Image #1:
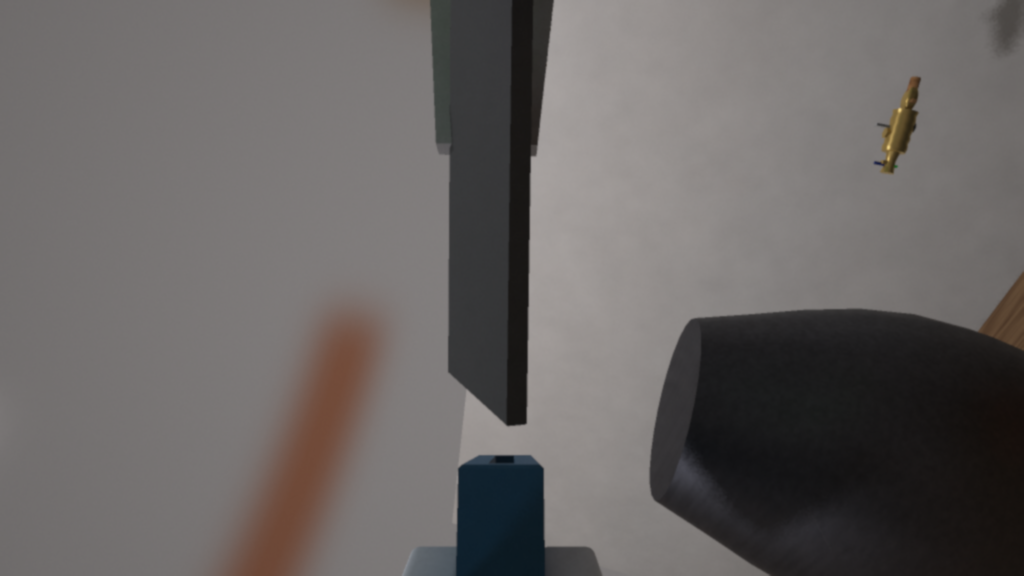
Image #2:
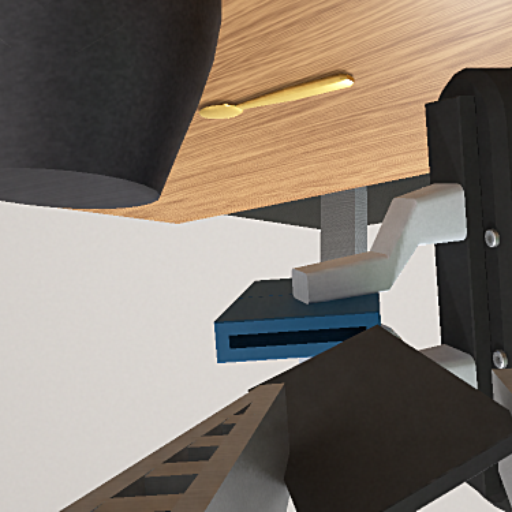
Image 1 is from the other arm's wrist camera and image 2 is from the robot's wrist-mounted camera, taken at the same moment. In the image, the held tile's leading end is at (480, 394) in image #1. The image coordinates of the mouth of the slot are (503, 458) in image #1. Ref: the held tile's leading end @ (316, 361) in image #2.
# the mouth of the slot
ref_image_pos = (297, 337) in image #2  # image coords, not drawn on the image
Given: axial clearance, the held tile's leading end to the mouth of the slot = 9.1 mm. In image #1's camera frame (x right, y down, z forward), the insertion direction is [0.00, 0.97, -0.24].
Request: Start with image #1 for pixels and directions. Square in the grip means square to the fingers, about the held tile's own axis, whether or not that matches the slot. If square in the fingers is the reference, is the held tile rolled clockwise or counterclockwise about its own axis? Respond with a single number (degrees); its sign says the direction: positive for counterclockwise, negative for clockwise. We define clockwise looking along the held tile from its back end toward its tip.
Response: 19

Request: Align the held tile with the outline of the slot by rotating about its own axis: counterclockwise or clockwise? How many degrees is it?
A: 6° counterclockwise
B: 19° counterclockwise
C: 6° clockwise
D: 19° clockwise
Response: D

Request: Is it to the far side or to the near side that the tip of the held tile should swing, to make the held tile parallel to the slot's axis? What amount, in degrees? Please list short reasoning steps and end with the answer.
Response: If it were straight, the held tile would be seen about 94° from end-on
It's seen about 76° from end-on
Its back end leans 94 - 76 = 18° to the near side, so its tip points to the far side
So: 18° to the near side

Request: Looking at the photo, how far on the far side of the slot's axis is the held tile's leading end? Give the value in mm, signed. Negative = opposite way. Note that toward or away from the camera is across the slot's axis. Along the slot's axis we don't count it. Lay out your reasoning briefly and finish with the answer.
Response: Image #1: tip at (480, 394), slot at (503, 458)
Image #2: tip at (316, 361), slot at (297, 337)
Let g be the gap along the axis, d the offset away from image #1's camera, and s the offset to the right in image #1
s ≈ -3.4 mm
In image #1 it looks 8.9 mm out along the axis: 1.0 g + 0.03 d = 8.9
In image #2 it looks 5.9 mm across the axis (right is positive): -0.88 d - 0.48 s = 5.9
Solving: g = 9.0 mm, d = -4.9 mm
So: -4.9
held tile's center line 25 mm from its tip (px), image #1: (482, 221)
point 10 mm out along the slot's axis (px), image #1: (503, 391)
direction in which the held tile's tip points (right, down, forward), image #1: [-0.01, 1.00, 0.06]
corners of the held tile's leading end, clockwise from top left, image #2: (247, 389), (377, 323), (381, 334), (252, 400)
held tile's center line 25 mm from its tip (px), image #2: (345, 394)
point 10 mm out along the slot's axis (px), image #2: (292, 349)
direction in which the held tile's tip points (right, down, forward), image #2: [-0.28, 0.00, 0.96]
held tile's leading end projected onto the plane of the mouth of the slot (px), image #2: (319, 349)
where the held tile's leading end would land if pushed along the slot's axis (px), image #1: (479, 459)

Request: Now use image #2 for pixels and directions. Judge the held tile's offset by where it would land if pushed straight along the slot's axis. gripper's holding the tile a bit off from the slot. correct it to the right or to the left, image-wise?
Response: to the left

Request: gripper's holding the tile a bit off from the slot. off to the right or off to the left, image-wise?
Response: to the right
